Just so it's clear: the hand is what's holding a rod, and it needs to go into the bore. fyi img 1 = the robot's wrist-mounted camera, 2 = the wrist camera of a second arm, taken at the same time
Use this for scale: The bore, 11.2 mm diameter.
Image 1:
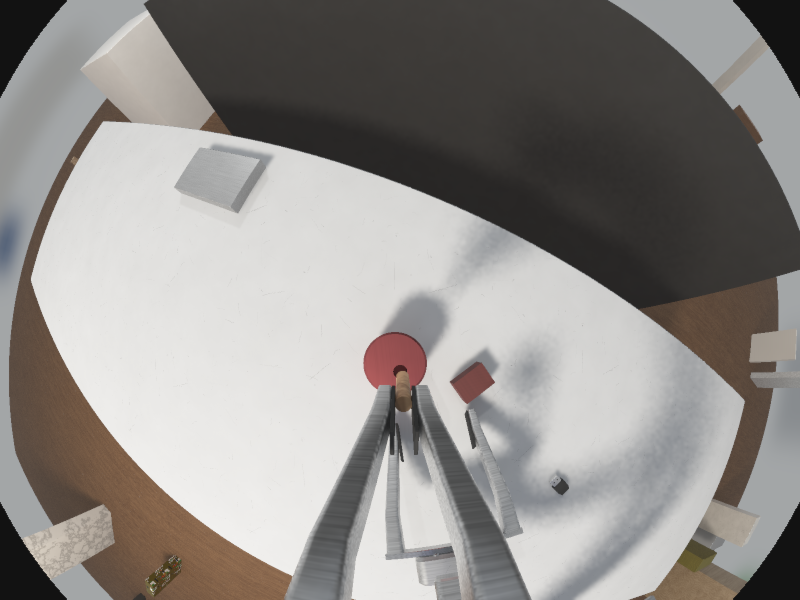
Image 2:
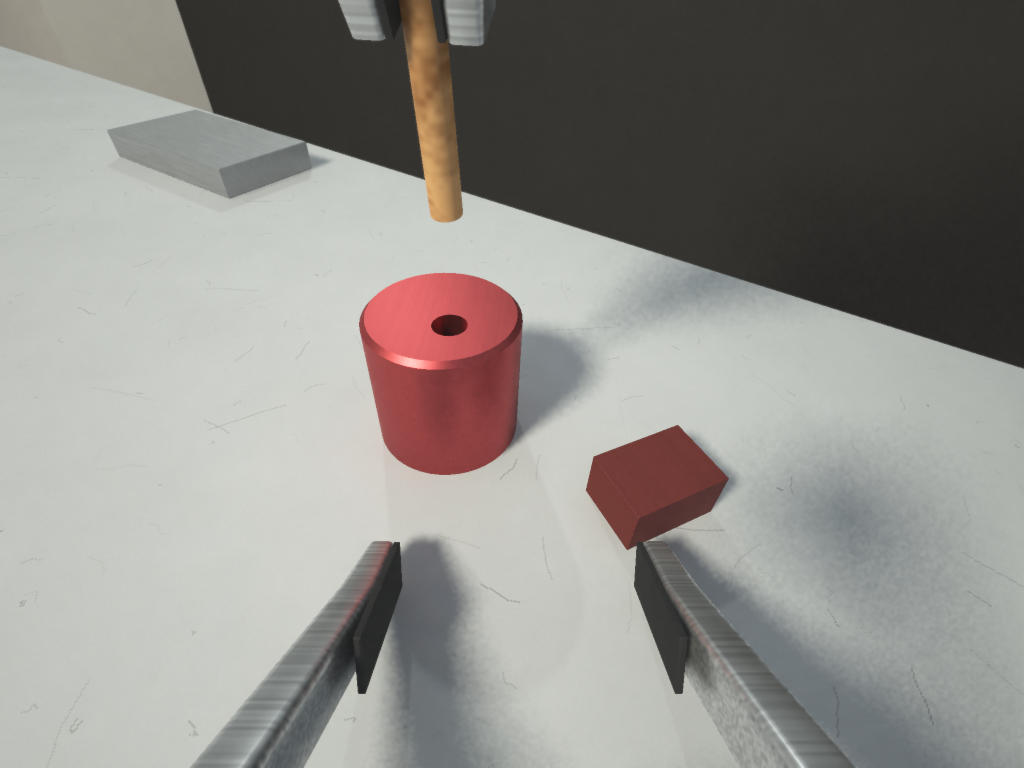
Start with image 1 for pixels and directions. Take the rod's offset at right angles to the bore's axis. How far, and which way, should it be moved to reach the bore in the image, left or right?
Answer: 1.1 mm left
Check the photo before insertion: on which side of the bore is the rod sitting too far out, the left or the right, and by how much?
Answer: The right, 1.1 mm
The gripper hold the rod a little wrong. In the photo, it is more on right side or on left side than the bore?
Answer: Right side
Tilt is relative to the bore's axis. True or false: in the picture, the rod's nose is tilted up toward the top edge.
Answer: True
